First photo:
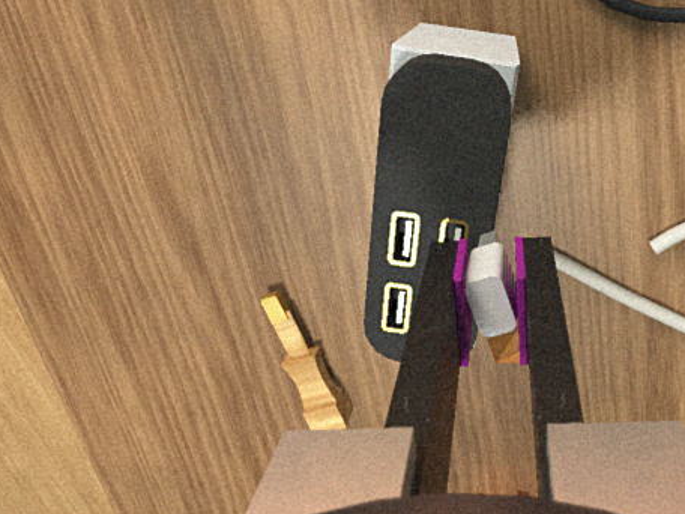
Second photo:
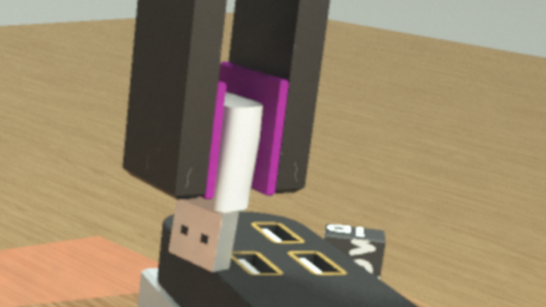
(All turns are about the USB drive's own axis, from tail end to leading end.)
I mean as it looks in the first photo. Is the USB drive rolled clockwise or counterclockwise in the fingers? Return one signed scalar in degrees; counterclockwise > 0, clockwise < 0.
15
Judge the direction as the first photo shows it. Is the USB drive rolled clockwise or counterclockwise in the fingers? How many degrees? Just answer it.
counterclockwise, 15°
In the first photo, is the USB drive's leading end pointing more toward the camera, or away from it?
away
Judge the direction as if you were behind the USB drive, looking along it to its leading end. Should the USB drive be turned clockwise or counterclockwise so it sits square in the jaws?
clockwise
